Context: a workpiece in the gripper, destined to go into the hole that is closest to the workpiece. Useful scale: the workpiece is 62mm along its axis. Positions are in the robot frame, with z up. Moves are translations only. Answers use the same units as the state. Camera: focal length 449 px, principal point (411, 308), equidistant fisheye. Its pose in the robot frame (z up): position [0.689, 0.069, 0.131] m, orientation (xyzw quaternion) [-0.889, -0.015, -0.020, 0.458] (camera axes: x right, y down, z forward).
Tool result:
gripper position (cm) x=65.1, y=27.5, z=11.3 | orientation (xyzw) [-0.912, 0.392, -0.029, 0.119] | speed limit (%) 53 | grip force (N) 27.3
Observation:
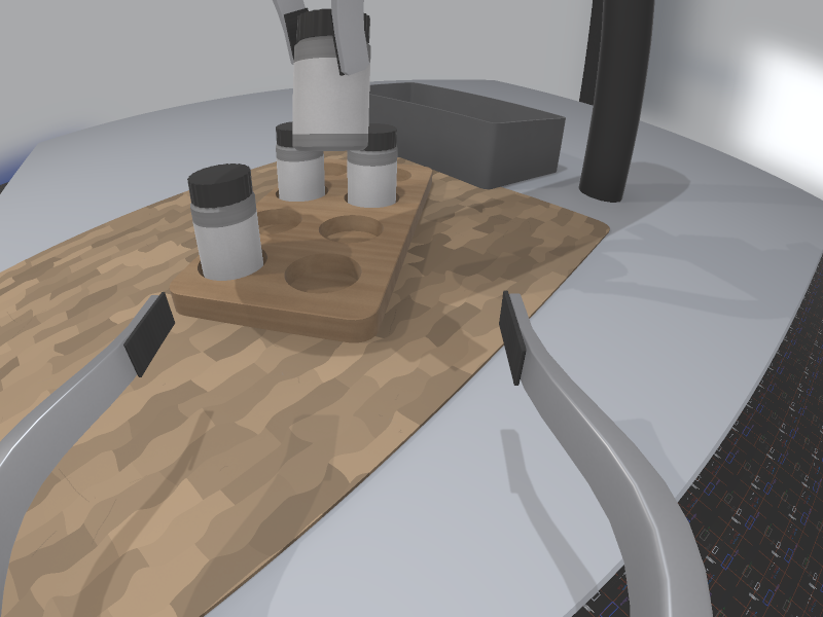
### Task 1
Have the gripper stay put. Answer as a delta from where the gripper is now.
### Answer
x=0.0, y=0.0, z=0.0
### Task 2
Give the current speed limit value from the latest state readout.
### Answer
53%
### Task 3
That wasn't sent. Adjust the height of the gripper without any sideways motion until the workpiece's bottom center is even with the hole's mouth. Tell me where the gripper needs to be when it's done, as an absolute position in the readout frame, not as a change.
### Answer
x=65.1, y=27.5, z=5.0
